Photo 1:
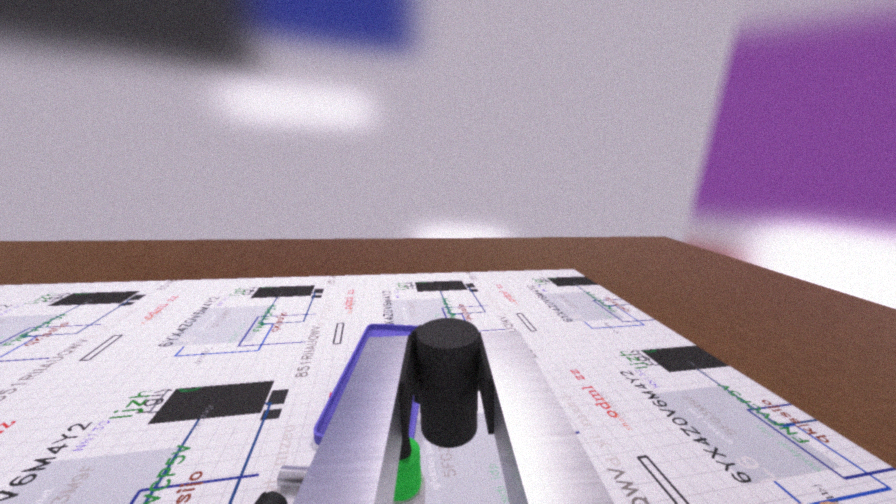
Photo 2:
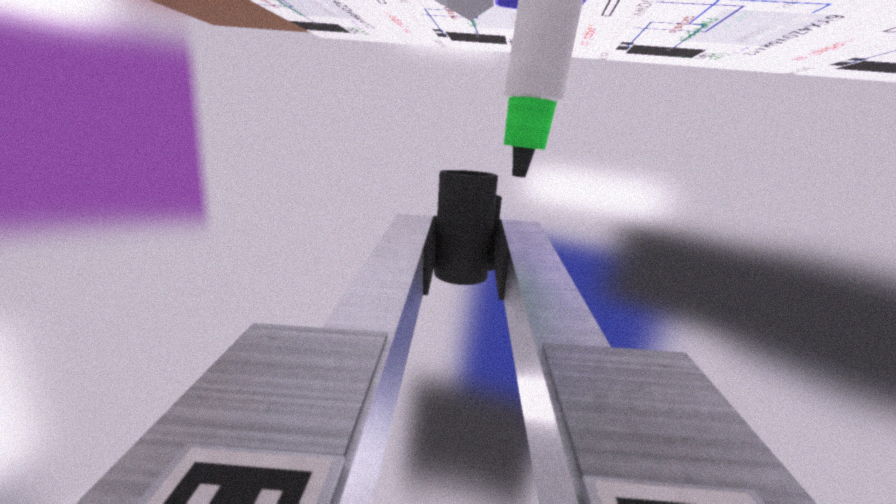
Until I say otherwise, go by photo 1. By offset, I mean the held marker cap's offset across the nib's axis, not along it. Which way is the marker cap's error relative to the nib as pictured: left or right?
Right
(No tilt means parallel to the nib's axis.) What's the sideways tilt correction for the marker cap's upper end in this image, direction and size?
Right, 3°
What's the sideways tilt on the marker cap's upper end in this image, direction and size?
Left, 3°
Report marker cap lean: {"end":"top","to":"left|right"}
{"end":"top","to":"left"}
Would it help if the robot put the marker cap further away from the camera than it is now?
No
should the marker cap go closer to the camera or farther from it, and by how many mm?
closer to the camera, 0.8 mm
